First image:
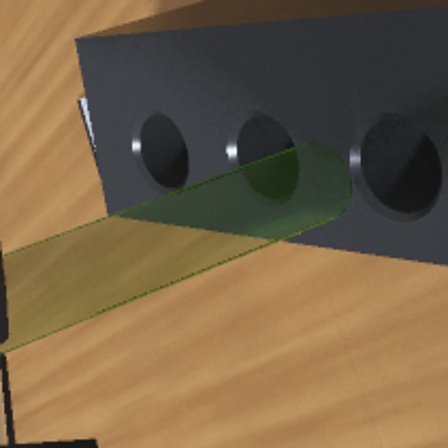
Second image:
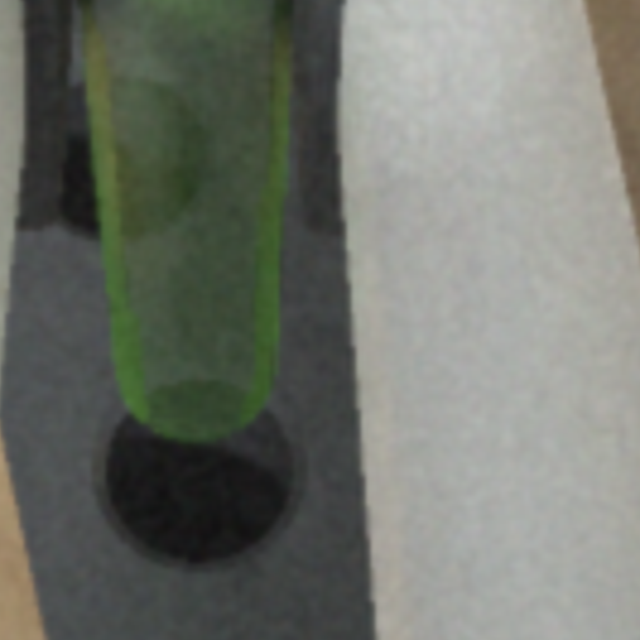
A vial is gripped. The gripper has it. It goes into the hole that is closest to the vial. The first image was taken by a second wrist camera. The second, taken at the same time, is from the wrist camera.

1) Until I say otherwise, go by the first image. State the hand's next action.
Move the vial 2.2 mm down in the image and 3.6 mm toward the camera. Then guide it straight in.
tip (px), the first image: (323, 179)
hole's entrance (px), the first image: (394, 167)
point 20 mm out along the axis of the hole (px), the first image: (294, 207)
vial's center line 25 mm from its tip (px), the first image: (192, 230)
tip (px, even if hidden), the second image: (195, 367)
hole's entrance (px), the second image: (199, 464)
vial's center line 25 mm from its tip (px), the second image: (192, 238)
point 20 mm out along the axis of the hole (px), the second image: (196, 375)
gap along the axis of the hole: 10.0 mm
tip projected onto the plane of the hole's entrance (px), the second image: (196, 411)
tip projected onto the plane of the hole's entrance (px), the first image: (371, 161)

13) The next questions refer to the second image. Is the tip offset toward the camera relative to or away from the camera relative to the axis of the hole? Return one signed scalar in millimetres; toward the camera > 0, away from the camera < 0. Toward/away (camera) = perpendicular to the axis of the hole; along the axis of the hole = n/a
-4.3

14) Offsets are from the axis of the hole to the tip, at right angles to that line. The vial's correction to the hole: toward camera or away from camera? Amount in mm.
Toward camera, 4.3 mm.
